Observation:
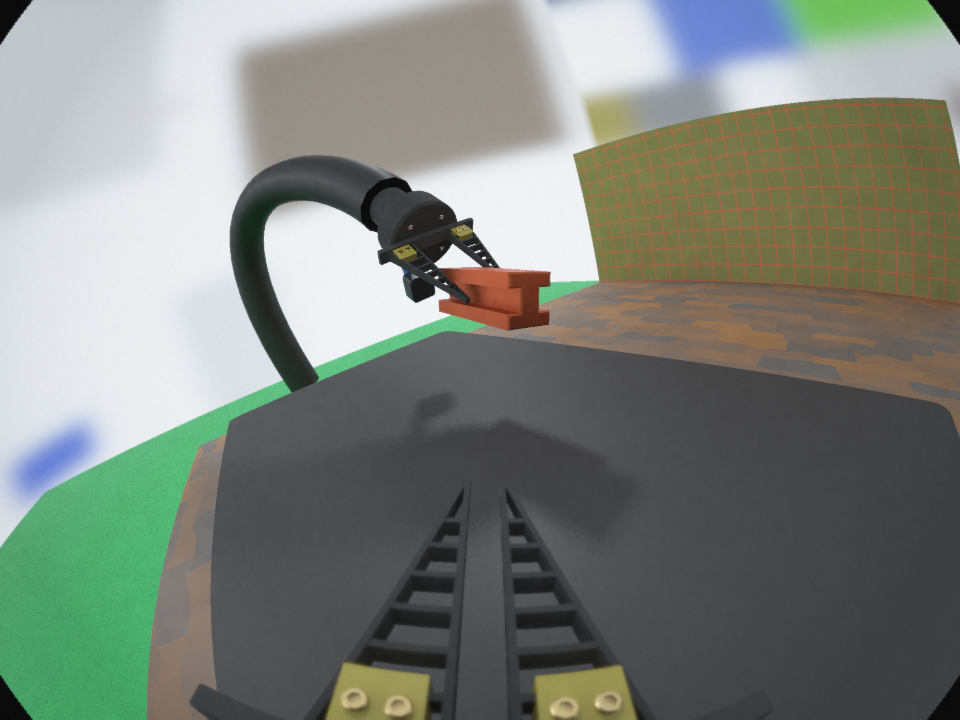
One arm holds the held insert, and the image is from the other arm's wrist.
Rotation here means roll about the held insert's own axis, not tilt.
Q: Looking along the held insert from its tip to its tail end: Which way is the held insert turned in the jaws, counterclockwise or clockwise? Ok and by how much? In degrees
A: 18° clockwise

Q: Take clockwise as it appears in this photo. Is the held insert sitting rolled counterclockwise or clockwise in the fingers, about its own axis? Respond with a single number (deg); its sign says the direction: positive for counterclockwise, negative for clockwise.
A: -18

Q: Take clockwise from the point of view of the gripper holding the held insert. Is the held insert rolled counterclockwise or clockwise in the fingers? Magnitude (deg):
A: 18° counterclockwise

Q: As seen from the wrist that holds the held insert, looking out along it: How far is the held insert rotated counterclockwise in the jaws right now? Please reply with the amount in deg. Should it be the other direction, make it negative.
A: 18
